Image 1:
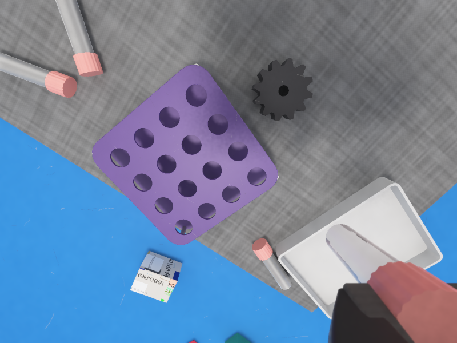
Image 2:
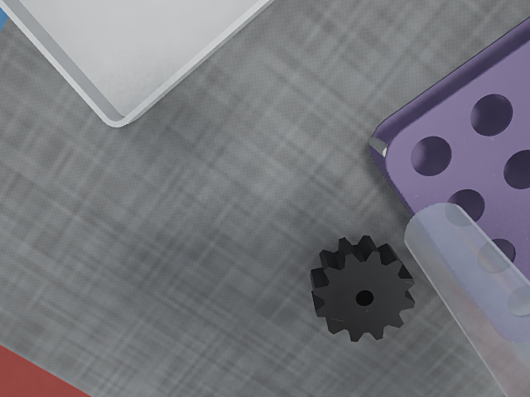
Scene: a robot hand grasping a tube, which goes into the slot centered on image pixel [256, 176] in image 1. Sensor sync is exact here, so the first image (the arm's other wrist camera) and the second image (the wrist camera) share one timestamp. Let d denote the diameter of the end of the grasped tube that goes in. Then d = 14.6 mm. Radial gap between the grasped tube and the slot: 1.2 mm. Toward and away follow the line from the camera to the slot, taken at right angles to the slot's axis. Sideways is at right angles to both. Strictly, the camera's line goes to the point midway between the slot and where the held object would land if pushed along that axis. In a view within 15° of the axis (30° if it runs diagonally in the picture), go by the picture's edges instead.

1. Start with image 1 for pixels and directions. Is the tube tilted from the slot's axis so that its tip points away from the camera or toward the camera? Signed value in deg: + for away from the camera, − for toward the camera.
19
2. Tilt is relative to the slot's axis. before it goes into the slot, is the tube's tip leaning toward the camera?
no
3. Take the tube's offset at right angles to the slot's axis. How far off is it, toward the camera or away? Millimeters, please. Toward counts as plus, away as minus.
-19 mm
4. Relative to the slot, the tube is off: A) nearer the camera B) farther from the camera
B
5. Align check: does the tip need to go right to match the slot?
No
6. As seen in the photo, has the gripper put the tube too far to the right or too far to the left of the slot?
It has put it too far to the right.
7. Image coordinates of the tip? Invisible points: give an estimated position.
(340, 237)
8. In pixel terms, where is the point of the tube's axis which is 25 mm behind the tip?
(362, 257)
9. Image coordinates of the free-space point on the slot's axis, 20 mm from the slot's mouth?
(259, 184)
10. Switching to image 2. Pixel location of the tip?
(433, 227)
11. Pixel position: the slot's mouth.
(431, 156)
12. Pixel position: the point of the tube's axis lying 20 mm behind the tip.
(482, 289)
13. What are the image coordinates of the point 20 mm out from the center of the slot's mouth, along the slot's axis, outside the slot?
(449, 167)
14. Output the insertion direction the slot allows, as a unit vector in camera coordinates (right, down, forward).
[0.00, -0.29, 0.96]
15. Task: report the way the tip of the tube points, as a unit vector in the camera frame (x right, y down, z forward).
[-0.16, -0.54, 0.82]
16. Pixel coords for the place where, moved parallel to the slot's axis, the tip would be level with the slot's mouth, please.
(356, 150)
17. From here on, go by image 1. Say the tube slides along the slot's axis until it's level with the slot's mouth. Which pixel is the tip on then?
(291, 179)
